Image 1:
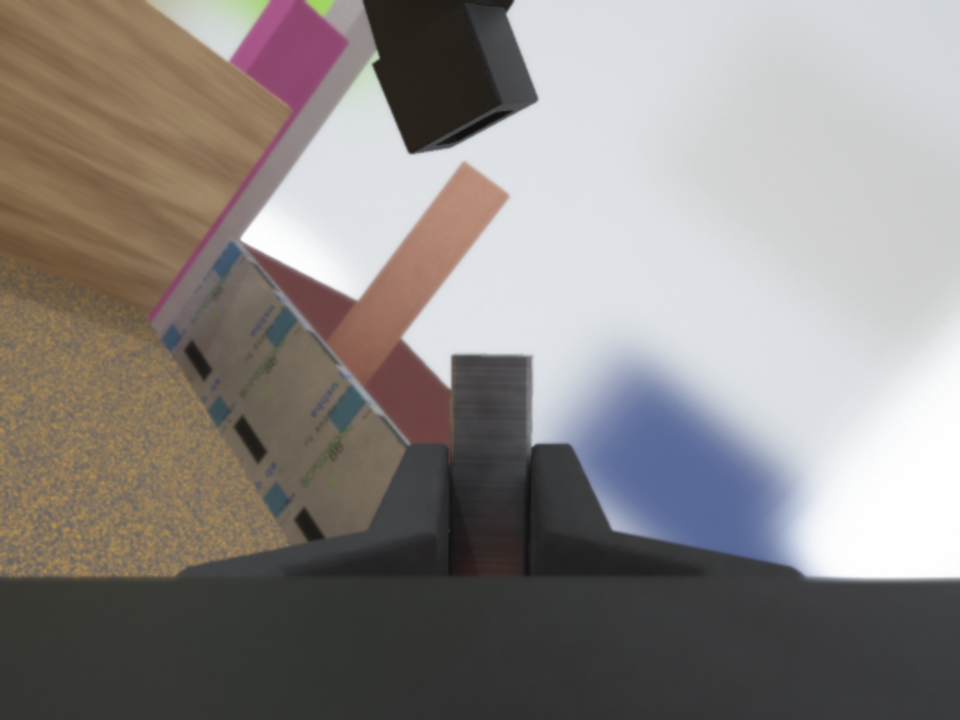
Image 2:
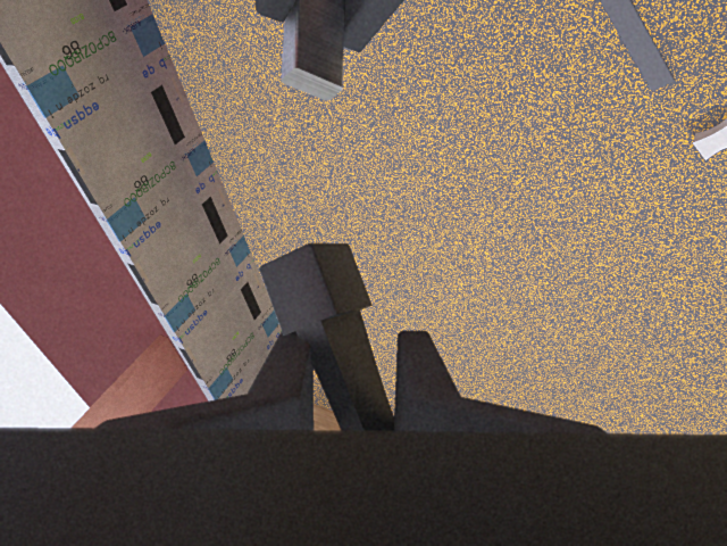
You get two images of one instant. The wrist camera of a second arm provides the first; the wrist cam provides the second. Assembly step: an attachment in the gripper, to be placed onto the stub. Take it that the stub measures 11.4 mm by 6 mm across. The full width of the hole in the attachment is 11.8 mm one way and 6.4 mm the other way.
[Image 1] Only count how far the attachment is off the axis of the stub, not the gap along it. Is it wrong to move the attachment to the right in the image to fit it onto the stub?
No
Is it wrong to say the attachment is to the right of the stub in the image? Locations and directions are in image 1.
Yes
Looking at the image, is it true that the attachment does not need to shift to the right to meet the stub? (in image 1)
No
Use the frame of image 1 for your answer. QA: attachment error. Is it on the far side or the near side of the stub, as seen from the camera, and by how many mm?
Far side, 7 mm
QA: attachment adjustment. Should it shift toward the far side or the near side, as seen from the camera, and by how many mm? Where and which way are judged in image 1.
Near side, 7 mm
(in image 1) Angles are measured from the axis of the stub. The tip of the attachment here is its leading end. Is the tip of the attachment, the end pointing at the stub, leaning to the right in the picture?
Yes
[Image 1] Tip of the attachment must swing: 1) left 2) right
1
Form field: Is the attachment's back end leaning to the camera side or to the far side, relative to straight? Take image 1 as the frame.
The back end leans 3.7° to the camera side.
